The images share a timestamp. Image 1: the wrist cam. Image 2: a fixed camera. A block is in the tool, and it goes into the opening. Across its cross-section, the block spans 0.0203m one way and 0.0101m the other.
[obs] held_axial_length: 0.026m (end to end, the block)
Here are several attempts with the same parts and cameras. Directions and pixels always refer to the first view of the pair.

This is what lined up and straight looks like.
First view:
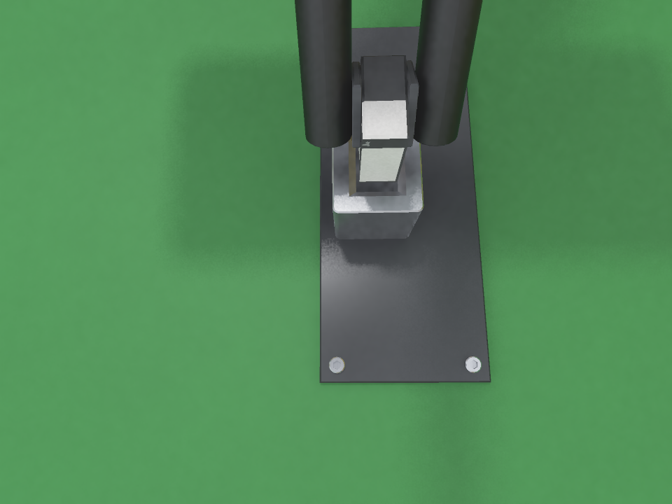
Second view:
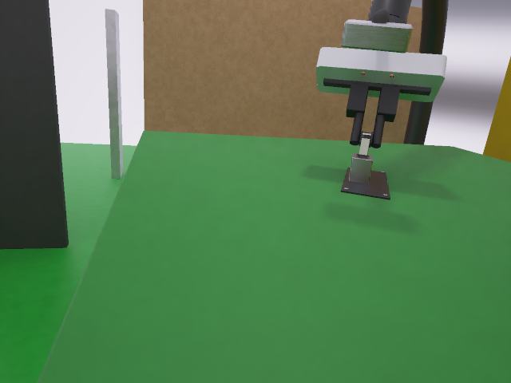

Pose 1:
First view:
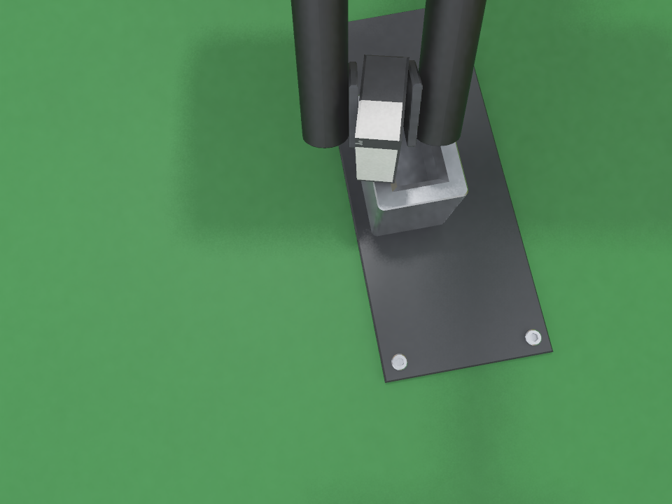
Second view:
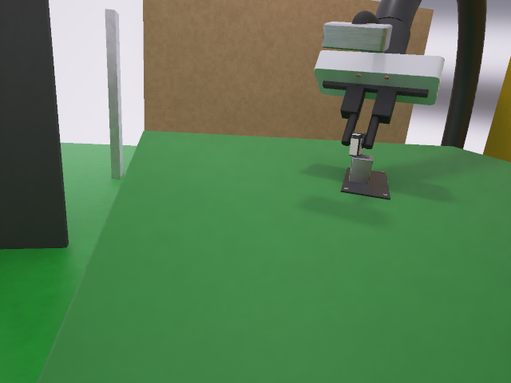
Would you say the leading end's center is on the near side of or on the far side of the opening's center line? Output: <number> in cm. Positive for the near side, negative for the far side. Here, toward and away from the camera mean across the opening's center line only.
0.36

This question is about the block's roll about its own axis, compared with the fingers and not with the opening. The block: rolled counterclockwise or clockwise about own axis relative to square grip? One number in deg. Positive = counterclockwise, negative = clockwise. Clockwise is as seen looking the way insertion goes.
-7

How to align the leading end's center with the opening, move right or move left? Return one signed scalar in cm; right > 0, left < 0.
0.81

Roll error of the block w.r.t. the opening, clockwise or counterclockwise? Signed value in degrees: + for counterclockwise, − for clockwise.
-17
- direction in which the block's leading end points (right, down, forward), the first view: [0.07, 0.22, 0.97]

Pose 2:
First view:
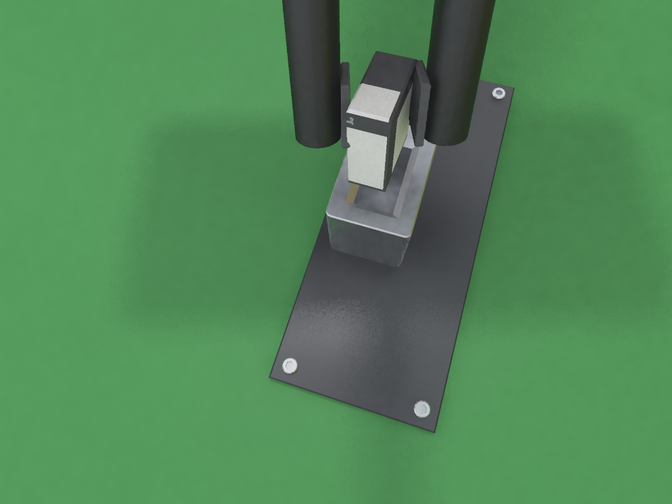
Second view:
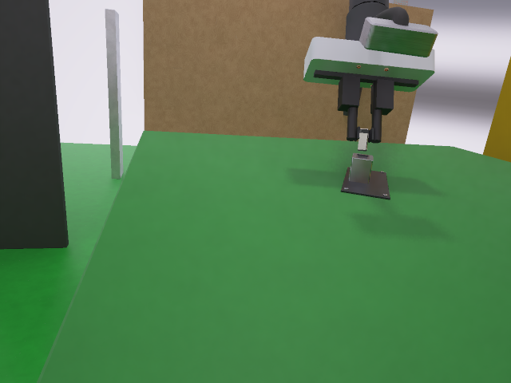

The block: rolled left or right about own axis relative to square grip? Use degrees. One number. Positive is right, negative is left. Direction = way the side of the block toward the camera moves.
-21

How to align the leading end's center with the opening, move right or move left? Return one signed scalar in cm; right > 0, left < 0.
0.19

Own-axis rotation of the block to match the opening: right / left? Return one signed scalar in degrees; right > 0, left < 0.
3
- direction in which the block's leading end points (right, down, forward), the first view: [0.05, 0.47, 0.88]
